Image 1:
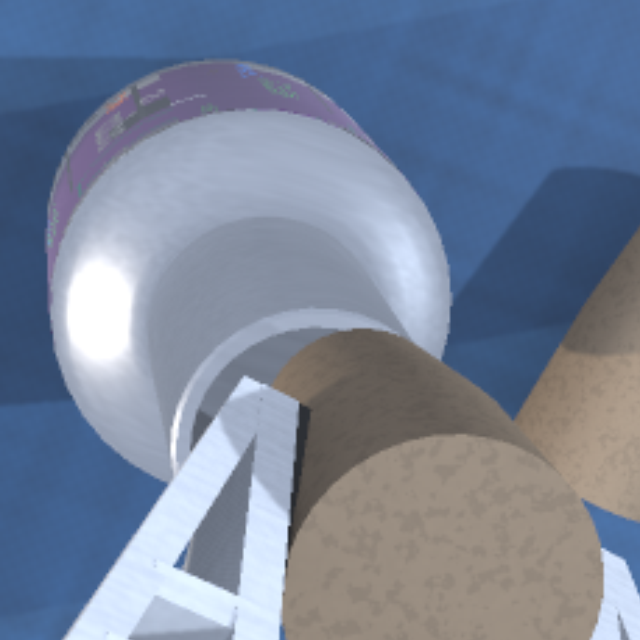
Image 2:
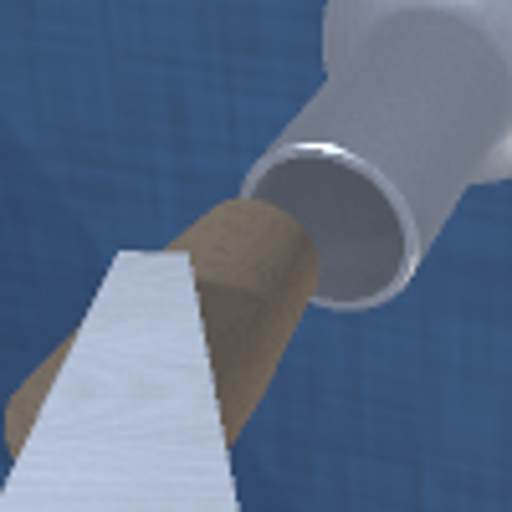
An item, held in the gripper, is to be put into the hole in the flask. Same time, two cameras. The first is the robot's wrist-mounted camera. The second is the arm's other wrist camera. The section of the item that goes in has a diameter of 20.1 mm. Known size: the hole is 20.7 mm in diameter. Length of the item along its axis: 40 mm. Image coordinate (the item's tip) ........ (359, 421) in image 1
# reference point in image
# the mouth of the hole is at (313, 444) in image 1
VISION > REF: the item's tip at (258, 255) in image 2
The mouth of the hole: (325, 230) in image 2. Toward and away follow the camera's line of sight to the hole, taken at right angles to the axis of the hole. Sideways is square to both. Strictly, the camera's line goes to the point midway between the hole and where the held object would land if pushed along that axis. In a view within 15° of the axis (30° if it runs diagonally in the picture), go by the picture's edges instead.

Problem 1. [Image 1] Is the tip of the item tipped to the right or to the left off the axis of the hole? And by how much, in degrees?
0°
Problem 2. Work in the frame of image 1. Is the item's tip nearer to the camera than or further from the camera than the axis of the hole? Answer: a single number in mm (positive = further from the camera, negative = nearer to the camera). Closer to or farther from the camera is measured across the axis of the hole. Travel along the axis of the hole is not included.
-3
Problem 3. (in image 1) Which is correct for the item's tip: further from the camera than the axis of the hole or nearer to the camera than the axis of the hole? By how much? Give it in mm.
3 mm nearer
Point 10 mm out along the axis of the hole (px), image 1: (328, 479)
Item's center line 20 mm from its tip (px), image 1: (396, 495)
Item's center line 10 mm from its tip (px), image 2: (223, 300)
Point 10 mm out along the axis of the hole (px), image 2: (293, 273)
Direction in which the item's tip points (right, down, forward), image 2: [0.38, -0.46, 0.80]
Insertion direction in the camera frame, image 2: [0.38, -0.46, 0.80]
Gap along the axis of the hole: 9 mm
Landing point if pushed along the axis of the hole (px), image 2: (286, 219)
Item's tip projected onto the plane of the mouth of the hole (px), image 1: (345, 393)
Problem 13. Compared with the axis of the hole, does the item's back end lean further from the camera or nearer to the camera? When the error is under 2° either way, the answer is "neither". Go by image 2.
neither
